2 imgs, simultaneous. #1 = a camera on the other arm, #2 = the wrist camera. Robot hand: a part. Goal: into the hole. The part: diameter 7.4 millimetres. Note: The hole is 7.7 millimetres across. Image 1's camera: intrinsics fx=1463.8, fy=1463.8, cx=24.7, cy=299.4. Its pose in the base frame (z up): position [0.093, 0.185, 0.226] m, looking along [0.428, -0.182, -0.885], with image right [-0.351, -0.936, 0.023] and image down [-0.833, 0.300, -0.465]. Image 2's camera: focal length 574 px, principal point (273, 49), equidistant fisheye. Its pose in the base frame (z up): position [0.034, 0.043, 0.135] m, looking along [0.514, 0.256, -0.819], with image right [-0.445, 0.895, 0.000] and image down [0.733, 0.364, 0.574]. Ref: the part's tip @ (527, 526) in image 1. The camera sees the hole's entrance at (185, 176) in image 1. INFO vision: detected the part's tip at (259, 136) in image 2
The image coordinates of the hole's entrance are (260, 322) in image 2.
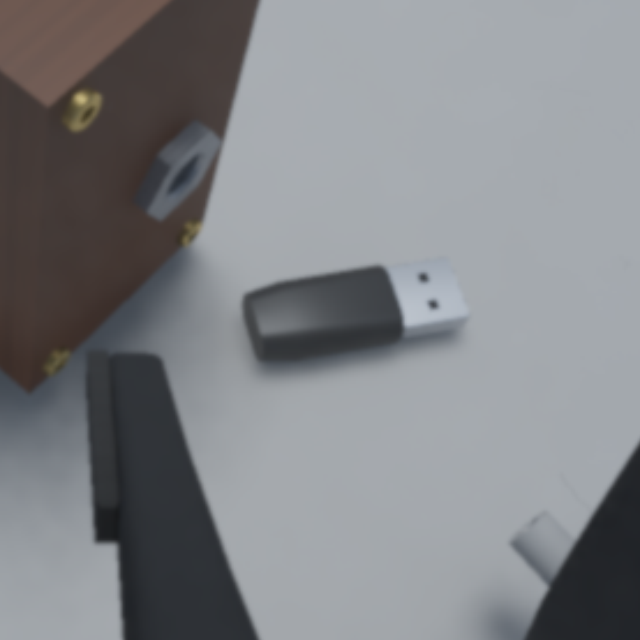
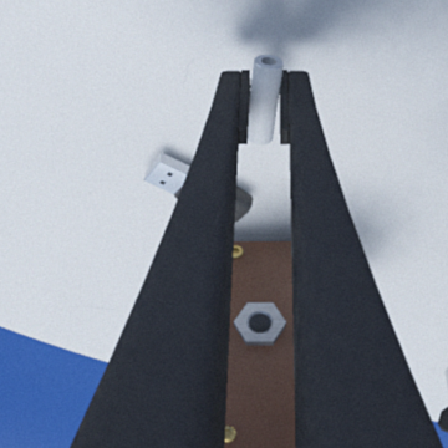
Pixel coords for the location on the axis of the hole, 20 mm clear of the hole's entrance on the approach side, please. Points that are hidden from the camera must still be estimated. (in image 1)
(290, 257)
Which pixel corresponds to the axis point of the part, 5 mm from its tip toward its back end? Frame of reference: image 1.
(551, 553)
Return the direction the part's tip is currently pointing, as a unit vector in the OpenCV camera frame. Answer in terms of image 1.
[-0.64, -0.74, 0.22]
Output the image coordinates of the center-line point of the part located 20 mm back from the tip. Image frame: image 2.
(267, 72)
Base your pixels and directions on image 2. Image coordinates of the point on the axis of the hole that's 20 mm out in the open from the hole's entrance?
(258, 292)
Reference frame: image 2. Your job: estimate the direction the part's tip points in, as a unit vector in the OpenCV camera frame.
[-0.11, 0.88, 0.46]
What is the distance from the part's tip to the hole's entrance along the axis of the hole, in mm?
69.2 mm
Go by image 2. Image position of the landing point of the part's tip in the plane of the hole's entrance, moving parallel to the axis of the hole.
(262, 275)
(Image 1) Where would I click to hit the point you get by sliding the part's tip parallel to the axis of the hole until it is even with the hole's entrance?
(168, 243)
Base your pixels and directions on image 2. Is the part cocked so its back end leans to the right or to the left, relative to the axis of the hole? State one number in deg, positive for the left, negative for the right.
-7
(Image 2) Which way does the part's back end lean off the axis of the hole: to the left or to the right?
right
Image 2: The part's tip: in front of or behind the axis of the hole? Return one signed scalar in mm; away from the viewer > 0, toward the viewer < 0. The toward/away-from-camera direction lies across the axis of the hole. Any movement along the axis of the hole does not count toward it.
19.0
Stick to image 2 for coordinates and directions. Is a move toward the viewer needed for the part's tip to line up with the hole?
yes
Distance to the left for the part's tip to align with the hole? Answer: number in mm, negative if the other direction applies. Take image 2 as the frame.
1.5
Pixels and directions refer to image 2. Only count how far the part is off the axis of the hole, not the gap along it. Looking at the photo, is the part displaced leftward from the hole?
No
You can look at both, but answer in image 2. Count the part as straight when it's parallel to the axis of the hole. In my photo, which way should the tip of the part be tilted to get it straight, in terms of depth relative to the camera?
Away from the camera
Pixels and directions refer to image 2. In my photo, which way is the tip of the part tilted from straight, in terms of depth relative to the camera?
Toward the camera
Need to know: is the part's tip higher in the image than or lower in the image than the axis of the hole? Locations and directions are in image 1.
lower
